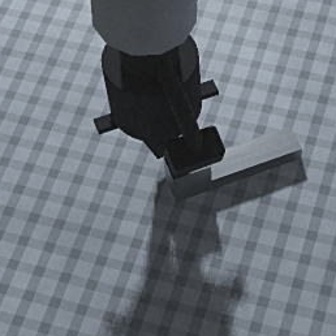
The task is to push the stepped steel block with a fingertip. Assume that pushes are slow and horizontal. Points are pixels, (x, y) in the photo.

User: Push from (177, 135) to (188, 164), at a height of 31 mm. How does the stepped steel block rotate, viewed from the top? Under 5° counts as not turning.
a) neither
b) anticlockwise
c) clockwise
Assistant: b

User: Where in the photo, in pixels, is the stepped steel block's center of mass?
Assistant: (220, 165)

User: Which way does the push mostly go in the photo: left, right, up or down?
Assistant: down
